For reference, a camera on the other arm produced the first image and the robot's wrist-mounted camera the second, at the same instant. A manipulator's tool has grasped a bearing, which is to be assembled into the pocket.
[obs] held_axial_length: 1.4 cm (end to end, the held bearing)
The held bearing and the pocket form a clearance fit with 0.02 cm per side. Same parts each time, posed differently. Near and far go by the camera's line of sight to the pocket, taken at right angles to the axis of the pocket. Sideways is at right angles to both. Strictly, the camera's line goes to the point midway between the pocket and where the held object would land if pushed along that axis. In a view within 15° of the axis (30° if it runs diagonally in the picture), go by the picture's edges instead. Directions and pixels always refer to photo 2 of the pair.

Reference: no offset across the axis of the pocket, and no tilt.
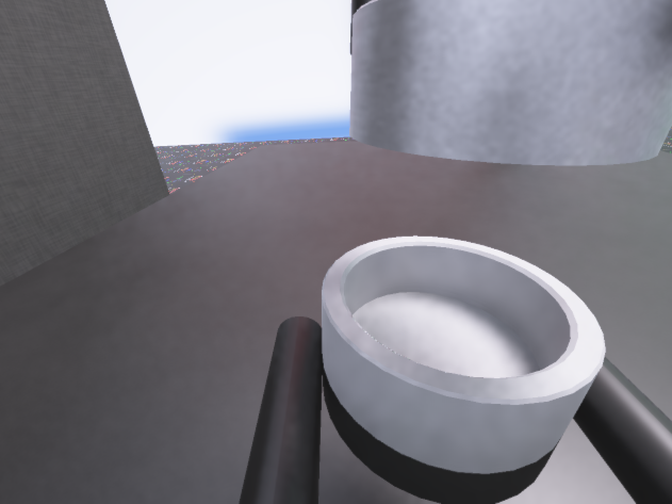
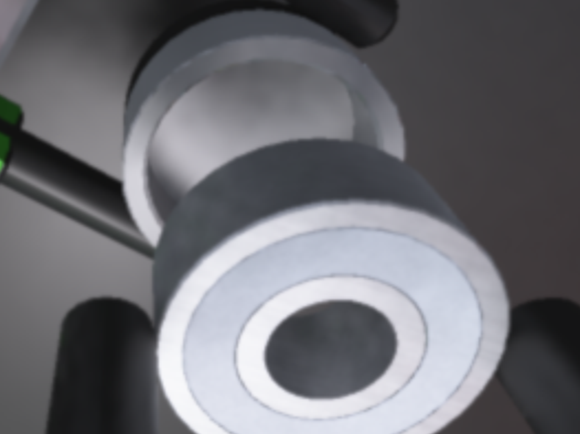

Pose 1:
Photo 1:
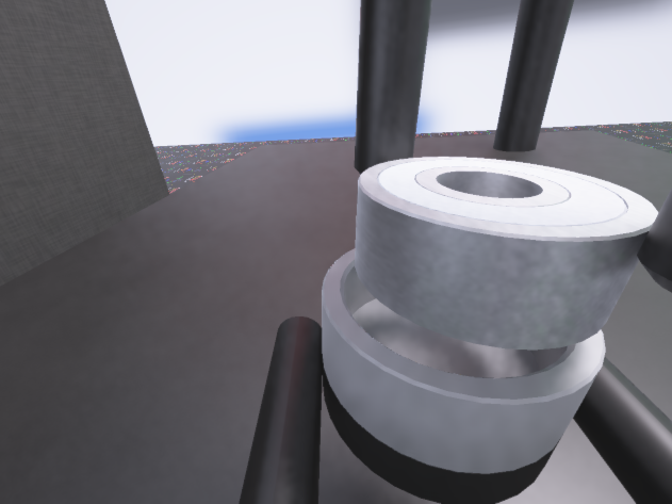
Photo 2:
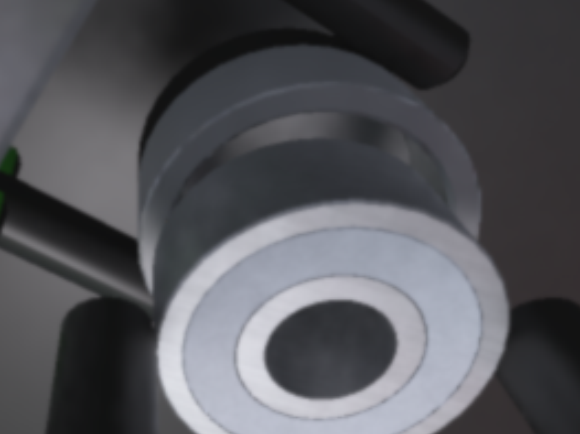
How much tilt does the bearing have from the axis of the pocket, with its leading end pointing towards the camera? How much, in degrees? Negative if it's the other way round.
0

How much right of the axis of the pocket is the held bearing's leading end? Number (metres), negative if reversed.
-0.0023

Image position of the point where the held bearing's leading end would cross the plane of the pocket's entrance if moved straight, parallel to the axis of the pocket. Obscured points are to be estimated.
(289, 243)

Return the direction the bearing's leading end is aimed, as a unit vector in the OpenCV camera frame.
[0.00, -0.45, 0.89]

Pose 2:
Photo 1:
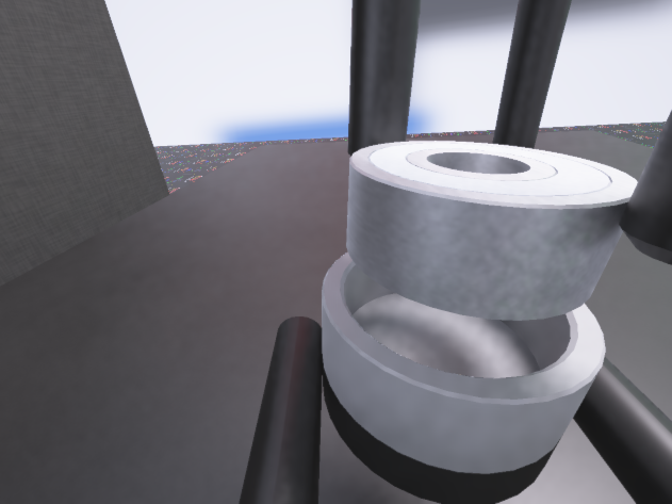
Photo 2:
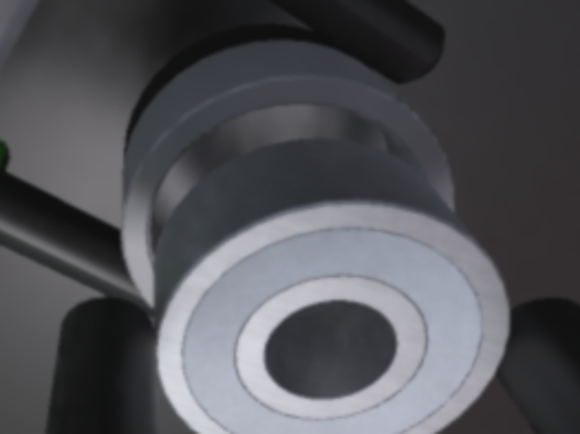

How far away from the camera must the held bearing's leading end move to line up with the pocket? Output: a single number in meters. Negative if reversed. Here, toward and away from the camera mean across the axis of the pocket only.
0.0000

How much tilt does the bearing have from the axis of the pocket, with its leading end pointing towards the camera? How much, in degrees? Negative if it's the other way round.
0

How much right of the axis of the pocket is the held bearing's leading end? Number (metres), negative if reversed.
0.0000

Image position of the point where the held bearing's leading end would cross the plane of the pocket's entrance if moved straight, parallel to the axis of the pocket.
(286, 233)

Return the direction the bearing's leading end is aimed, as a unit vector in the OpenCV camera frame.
[0.01, -0.45, 0.89]
